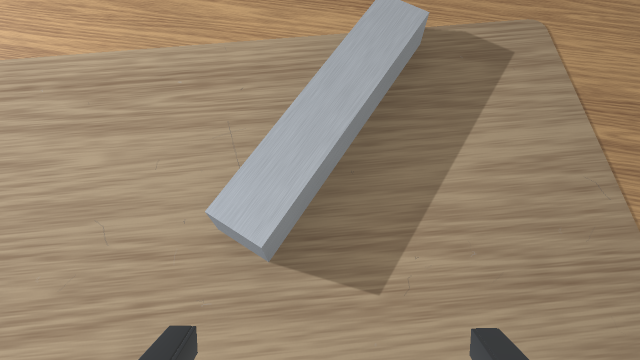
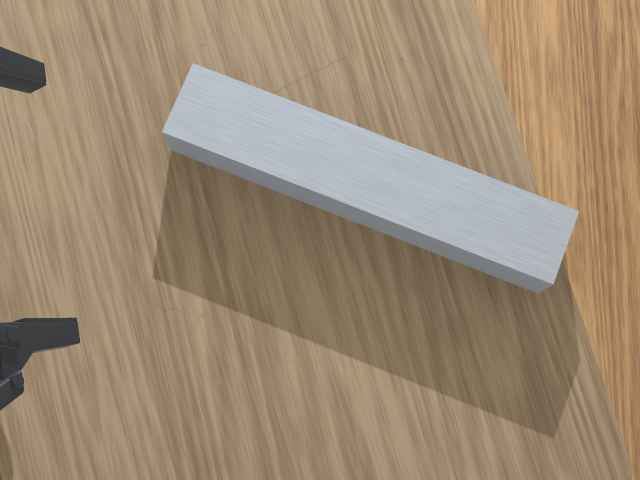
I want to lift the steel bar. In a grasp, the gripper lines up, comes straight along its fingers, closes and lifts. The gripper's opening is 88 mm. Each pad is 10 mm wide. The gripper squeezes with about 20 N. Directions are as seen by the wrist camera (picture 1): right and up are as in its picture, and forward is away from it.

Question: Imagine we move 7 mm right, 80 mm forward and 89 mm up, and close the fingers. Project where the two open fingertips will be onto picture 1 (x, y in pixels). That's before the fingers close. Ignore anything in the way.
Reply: [257, 109] and [425, 109]

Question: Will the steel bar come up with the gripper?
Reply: No

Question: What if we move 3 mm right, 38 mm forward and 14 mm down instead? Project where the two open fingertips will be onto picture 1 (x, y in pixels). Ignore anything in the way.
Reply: [231, 335] and [441, 337]
